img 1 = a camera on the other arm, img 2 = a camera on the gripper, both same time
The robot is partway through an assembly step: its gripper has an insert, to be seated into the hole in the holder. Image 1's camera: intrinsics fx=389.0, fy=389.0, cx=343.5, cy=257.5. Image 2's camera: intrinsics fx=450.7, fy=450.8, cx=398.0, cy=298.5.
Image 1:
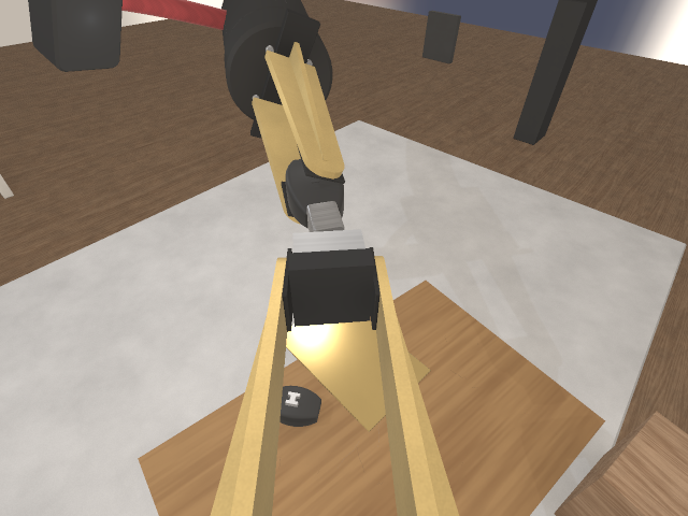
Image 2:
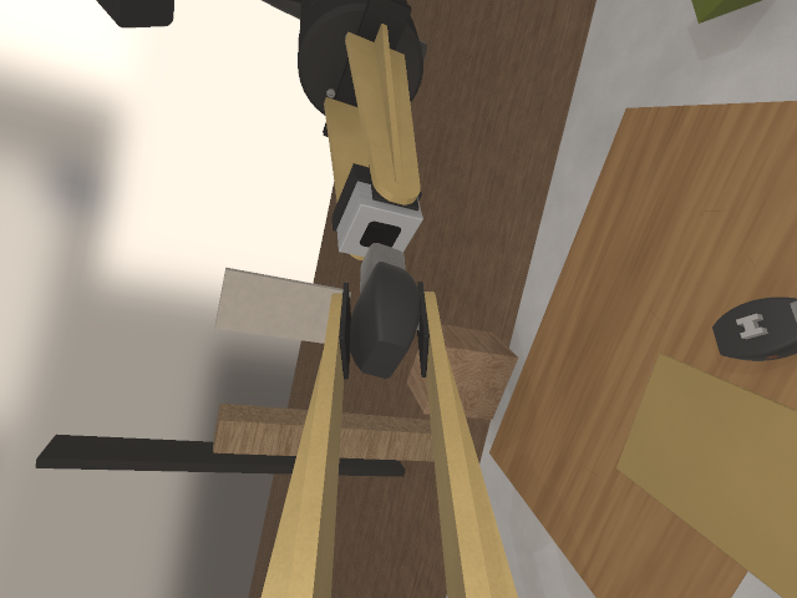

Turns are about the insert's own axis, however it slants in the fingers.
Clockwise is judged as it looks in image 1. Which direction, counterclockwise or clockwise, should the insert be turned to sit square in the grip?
Clockwise
